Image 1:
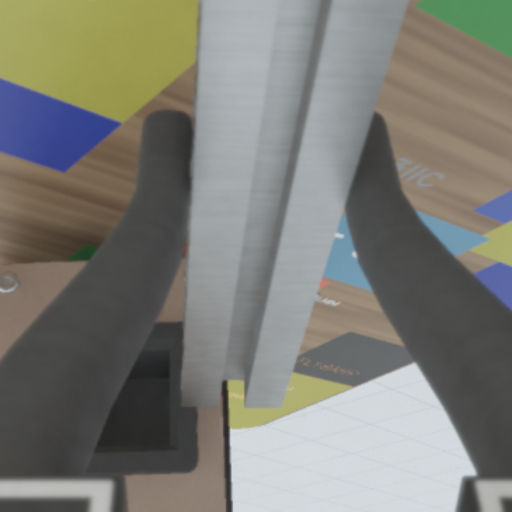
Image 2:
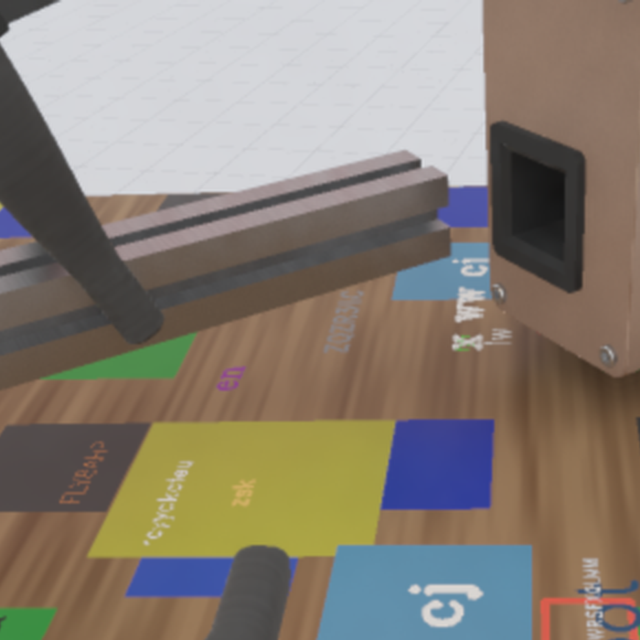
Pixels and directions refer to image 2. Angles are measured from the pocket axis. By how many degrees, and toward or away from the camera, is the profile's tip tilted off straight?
2.8 degrees, toward the camera.
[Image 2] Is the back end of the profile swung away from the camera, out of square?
Yes
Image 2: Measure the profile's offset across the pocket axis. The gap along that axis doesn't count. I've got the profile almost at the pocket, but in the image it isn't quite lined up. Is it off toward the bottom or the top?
top
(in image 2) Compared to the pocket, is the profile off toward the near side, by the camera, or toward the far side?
Toward the far side, 22 mm.
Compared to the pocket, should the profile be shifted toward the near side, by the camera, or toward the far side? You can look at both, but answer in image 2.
Toward the near side, 22 mm.
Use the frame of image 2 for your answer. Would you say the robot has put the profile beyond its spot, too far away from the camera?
Yes
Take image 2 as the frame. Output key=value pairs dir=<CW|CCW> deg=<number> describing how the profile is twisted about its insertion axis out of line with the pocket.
dir=CW deg=2.0
